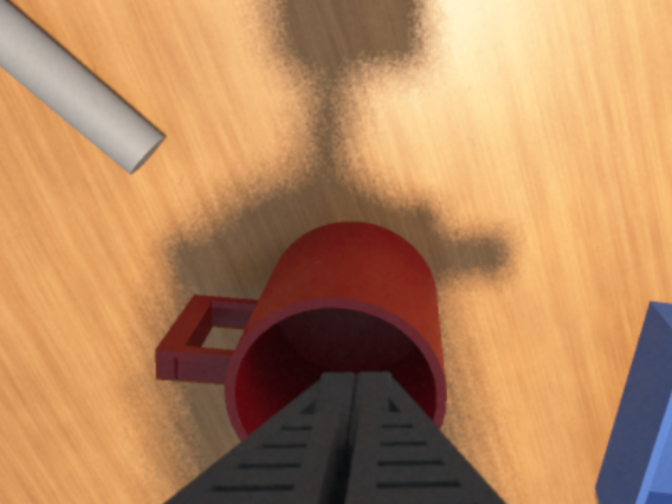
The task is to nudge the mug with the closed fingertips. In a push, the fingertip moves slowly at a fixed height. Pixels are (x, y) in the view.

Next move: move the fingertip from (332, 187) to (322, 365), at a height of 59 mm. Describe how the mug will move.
It slides along with almost no turn.

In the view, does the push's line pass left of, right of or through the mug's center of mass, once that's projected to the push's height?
Through it

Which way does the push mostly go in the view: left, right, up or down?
down
